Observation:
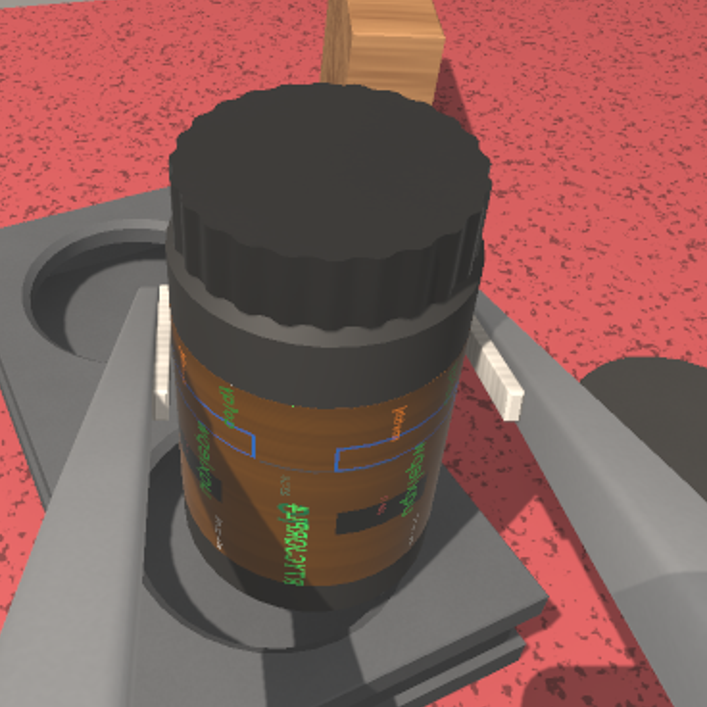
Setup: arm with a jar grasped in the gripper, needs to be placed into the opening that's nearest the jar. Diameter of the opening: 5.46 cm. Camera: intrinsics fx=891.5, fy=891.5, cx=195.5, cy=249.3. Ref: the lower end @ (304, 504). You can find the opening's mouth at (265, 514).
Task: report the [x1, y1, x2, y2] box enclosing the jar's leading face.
[195, 419, 415, 607]
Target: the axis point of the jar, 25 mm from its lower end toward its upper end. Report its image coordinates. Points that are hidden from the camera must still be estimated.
(309, 424)
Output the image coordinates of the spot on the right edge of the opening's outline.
(399, 535)
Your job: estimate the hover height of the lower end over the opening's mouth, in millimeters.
3
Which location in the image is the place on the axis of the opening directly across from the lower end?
(266, 505)
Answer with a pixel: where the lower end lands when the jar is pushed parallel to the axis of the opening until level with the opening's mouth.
(302, 514)
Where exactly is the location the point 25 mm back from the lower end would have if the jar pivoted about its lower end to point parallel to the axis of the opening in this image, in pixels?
(315, 424)
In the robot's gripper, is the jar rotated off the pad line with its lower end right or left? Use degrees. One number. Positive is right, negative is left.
2.5
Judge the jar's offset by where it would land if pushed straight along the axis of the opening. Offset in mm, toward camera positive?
-2 mm
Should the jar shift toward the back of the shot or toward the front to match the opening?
Toward the front
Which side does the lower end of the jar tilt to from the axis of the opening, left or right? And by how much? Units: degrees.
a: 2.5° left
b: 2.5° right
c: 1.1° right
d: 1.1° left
b
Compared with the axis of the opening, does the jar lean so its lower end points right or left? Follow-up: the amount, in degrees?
2.5° right
